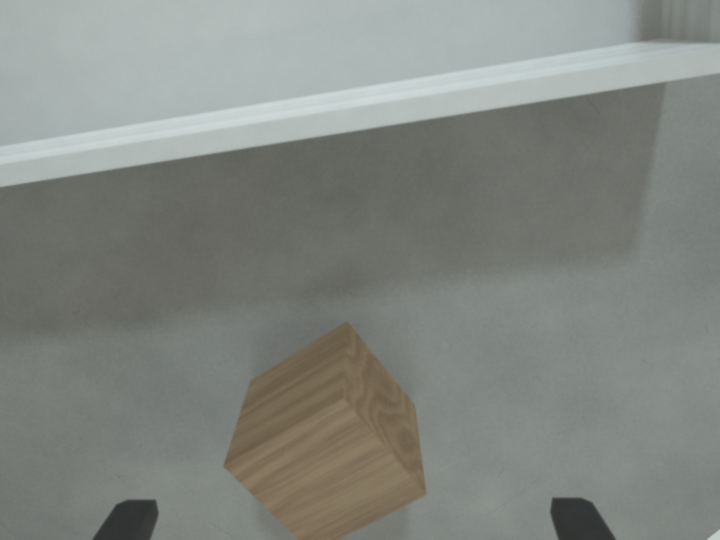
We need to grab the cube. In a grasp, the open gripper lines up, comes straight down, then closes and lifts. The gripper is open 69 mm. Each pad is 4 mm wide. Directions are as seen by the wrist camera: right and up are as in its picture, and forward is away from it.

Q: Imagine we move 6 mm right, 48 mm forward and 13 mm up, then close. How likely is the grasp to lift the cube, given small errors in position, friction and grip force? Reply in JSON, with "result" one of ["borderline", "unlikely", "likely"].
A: {"result": "borderline"}
